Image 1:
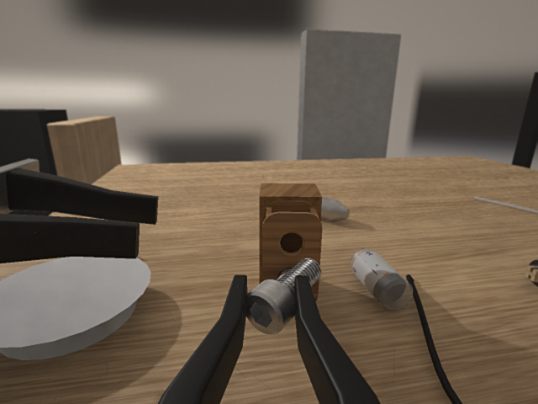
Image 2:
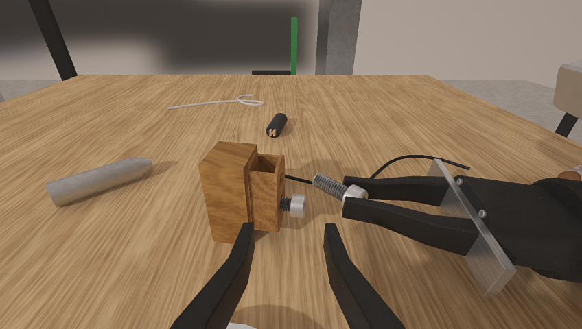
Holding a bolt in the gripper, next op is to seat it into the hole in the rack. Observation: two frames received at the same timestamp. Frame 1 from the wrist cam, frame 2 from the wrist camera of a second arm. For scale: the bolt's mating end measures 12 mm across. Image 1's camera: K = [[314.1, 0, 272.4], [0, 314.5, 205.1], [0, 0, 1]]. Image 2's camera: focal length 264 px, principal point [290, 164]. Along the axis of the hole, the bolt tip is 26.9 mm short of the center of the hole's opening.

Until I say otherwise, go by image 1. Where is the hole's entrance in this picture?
[291, 244]
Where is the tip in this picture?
[310, 269]
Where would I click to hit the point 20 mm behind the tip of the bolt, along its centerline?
[288, 289]
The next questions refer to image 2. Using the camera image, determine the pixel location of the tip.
[316, 179]
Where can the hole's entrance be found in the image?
[281, 181]
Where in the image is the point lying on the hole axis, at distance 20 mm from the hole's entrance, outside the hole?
[307, 183]
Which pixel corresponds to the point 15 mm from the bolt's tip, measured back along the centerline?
[332, 187]
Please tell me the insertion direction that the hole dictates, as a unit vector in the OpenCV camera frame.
[-0.99, -0.08, 0.12]
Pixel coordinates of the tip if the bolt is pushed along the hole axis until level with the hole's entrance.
[282, 176]
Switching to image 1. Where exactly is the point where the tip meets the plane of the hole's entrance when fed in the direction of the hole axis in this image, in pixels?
[305, 244]
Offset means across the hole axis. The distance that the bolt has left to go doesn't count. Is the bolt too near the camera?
No
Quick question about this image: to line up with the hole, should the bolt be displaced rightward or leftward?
It should be displaced leftward.
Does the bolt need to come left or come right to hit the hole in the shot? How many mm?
Left, 7.5 mm
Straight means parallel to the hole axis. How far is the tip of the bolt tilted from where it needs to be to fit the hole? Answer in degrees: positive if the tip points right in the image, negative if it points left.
+34°
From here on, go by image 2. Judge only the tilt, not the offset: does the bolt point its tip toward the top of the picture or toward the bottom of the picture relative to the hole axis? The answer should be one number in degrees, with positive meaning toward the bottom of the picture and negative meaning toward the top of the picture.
-20
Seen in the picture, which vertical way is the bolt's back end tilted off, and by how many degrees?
Down, 20°
